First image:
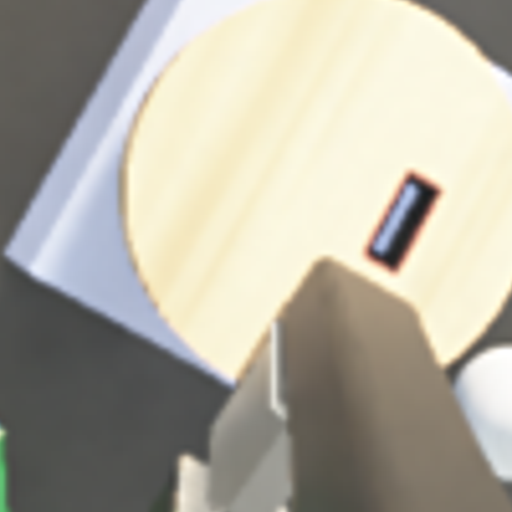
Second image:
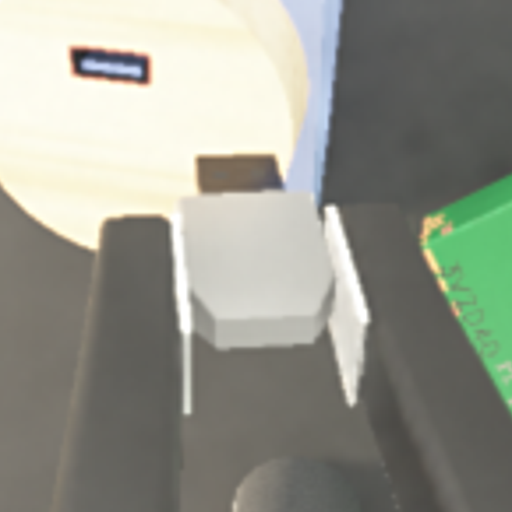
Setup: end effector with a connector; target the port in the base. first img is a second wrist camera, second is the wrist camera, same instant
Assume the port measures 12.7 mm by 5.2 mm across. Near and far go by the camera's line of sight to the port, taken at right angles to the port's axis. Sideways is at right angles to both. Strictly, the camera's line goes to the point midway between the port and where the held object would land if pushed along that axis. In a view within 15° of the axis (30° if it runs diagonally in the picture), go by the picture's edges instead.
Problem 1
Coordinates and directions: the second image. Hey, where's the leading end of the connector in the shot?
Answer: [234, 165]
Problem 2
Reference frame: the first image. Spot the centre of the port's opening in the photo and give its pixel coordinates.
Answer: [402, 222]
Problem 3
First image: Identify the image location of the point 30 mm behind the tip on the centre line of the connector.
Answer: [275, 451]
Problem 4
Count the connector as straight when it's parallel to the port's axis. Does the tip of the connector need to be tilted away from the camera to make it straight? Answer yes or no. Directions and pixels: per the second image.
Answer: no
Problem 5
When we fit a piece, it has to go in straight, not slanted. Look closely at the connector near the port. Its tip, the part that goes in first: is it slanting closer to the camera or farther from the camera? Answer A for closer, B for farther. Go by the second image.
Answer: B
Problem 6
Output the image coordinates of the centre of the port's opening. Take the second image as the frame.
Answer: [110, 65]
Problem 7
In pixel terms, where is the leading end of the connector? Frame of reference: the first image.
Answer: [276, 344]
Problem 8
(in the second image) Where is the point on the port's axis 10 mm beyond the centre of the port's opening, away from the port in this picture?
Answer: [88, 95]
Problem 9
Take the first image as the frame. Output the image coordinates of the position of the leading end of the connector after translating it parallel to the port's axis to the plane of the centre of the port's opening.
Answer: [263, 335]
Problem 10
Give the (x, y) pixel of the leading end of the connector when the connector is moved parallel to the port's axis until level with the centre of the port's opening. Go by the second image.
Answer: [248, 132]
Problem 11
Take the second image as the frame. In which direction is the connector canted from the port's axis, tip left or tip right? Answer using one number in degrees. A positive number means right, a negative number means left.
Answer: -17
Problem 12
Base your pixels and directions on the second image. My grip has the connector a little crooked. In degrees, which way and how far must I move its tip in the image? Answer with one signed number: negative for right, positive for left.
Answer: -17°
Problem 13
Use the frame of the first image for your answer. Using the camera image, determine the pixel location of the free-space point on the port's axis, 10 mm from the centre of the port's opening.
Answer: [422, 225]
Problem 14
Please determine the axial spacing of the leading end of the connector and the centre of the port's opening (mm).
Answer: 9.6 mm
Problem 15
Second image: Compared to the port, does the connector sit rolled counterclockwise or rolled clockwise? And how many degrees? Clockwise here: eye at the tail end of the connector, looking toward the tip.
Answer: 0°
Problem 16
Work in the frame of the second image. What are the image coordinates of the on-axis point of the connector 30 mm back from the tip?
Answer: [259, 296]
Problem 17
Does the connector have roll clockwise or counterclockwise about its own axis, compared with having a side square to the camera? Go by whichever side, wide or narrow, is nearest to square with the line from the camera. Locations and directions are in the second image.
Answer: Clockwise
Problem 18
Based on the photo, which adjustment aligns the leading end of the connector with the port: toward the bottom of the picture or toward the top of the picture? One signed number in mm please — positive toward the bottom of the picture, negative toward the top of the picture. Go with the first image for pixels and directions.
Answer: -14.7
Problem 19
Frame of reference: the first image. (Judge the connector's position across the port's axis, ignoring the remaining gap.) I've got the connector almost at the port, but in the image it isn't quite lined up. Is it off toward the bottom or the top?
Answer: bottom
